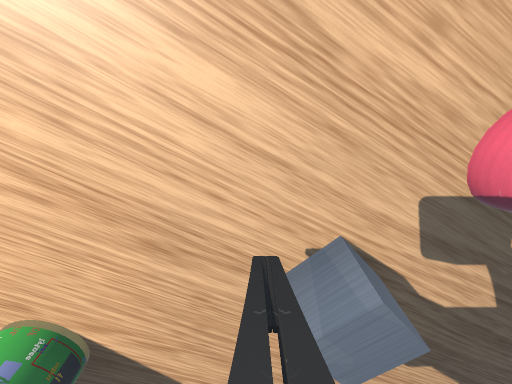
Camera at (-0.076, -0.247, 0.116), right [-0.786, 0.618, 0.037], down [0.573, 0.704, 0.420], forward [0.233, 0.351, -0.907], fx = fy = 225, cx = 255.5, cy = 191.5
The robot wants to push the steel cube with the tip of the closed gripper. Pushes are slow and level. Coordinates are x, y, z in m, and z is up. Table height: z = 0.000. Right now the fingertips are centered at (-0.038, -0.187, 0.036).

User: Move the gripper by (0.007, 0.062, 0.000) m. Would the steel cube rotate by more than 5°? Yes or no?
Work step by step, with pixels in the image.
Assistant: The push goes from (265, 258) to (322, 331).
In the image, it goes mostly down.
The center of mass is at (344, 308). Projected to the push's height, it's at (352, 325).
The push's line passes left of the center of mass.
Pushing down, left of the center of mass, turns it counterclockwise.
Answer: Yes

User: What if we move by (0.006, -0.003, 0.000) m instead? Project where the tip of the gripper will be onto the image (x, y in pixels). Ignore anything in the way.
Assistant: (250, 261)

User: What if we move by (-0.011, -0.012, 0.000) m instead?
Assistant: (269, 227)
